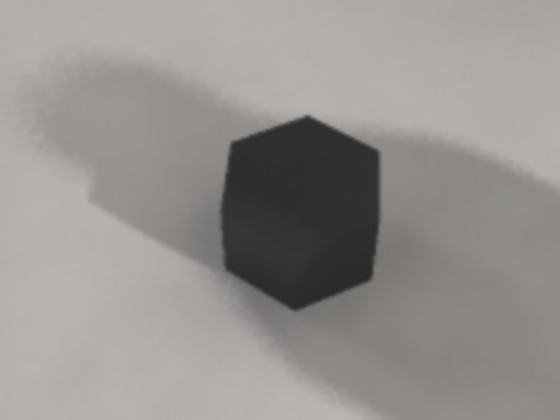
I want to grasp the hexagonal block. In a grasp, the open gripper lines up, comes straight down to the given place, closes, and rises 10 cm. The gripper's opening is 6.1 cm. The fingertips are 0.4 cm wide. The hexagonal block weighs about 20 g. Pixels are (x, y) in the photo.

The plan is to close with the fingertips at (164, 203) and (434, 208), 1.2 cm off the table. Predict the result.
It's held firmly, and lifts cleanly.
